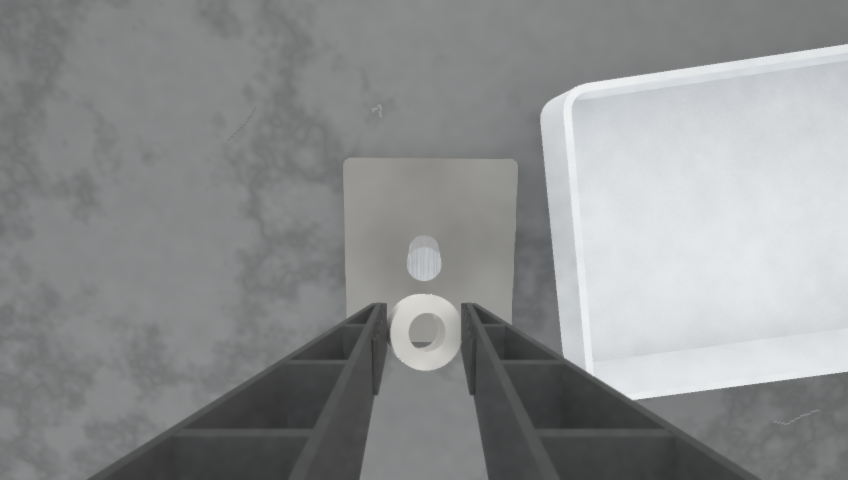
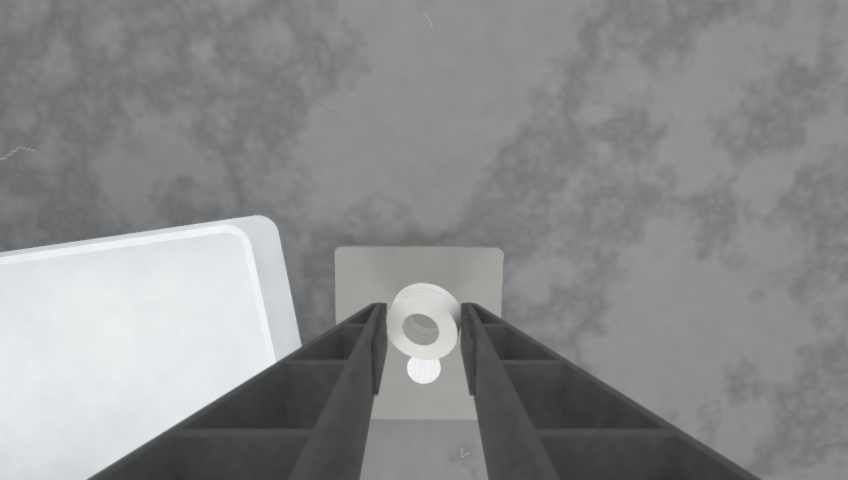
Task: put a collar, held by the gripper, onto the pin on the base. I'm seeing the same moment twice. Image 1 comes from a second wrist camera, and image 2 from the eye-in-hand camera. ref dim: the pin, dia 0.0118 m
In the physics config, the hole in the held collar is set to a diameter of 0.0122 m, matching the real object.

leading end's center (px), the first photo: (420, 329)
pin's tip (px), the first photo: (424, 264)
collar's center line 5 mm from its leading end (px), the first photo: (424, 330)
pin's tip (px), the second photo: (423, 368)
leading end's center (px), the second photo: (427, 313)
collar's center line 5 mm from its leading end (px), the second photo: (423, 322)
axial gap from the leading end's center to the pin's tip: 4 mm
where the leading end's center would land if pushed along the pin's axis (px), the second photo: (427, 309)
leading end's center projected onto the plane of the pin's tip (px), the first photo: (420, 324)
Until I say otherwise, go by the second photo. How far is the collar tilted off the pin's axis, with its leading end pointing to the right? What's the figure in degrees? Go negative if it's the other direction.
14
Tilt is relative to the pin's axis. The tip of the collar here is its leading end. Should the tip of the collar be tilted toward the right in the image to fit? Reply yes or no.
no
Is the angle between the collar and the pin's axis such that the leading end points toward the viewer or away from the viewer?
toward
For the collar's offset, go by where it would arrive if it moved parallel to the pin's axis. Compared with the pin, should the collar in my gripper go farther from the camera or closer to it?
It should go farther from the camera.
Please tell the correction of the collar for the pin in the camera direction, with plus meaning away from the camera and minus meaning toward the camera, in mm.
+22 mm
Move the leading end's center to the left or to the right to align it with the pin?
left
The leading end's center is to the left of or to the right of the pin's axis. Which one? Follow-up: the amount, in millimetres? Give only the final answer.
right, 1 mm
